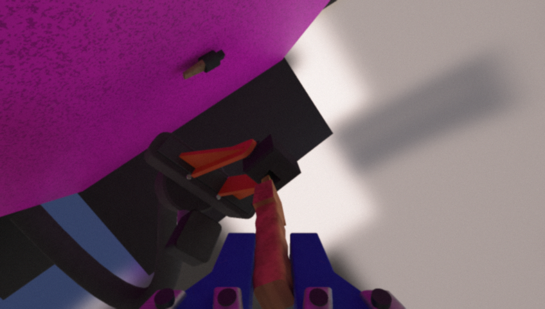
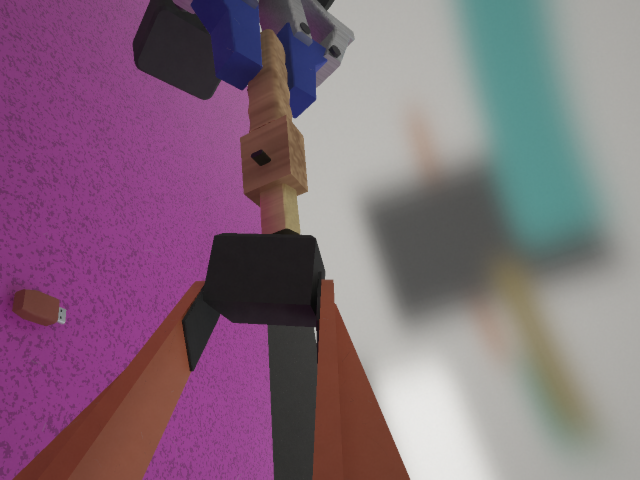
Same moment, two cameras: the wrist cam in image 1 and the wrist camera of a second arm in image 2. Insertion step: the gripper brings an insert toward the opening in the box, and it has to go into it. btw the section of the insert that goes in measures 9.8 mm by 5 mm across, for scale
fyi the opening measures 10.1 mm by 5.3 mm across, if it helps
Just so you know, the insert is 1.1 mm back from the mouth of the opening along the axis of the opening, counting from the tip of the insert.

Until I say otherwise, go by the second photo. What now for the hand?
Tilt the insert's rear end 10° to the right and 8° nearer to the camera, pivoting on its tip. Turn it 21° anticlockwise, as seen from its rear end. Move the insert 0.6 mm to the right and 3.8 mm further from the camera. Then slide it straight in.
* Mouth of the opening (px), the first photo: (272, 177)
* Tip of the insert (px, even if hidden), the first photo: (267, 183)
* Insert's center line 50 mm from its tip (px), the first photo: (271, 237)
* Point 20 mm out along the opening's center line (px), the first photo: (276, 200)
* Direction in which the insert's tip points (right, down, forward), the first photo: [-0.04, -0.30, 0.95]
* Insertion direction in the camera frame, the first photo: [-0.11, -0.49, 0.87]
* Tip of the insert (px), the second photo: (279, 236)
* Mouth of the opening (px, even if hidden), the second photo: (280, 247)
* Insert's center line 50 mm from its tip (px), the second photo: (269, 98)
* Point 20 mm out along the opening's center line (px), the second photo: (289, 180)
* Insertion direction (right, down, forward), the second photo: [-0.08, 0.91, -0.40]
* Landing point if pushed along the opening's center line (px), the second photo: (278, 240)
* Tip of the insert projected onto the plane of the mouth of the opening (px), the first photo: (267, 182)
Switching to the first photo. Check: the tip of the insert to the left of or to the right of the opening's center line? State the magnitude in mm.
Left, 3.0 mm
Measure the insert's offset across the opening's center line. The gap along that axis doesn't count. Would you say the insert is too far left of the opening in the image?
Yes
